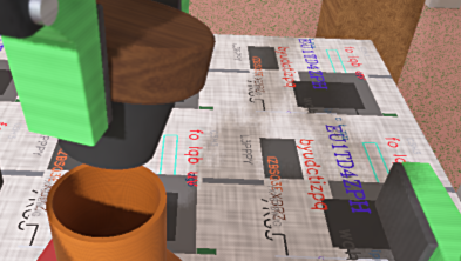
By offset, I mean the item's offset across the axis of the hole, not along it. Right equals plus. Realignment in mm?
-1.6 mm
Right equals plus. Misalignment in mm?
1.6 mm
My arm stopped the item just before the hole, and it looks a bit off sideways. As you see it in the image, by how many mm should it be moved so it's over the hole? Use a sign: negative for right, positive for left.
+1.6 mm
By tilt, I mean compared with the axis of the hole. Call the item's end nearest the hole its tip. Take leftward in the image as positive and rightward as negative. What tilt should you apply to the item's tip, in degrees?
-12°
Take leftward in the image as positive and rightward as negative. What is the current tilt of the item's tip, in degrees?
12°
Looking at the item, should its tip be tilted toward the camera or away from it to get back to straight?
away
